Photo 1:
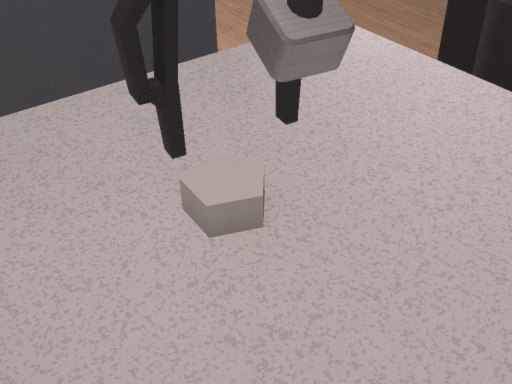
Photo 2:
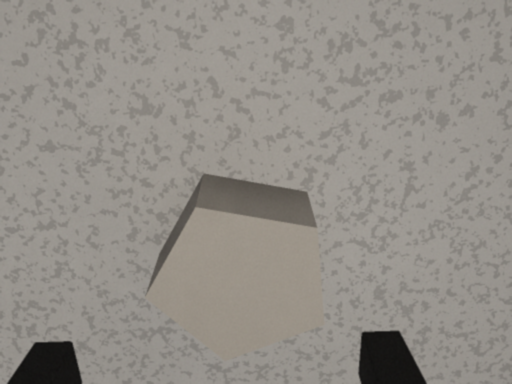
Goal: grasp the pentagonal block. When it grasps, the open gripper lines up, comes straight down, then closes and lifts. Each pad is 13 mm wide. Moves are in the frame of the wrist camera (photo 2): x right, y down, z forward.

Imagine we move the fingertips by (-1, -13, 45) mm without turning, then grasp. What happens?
It's held firmly, and lifts cleanly.
